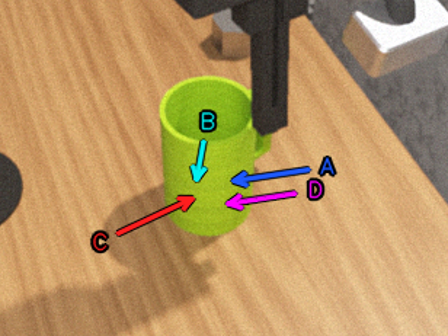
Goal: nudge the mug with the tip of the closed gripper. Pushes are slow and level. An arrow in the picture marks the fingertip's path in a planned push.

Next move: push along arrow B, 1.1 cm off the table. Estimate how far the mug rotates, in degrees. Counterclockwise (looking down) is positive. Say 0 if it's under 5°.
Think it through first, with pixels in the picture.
The push goes from (203, 141) to (196, 179).
In the picture, it goes mostly down.
The center of mass is at (214, 158). Projected to the push's height, it's at (214, 187).
The push's line passes left of the center of mass.
Pushing down, left of the center of mass, turns it counterclockwise.
Answer: 29
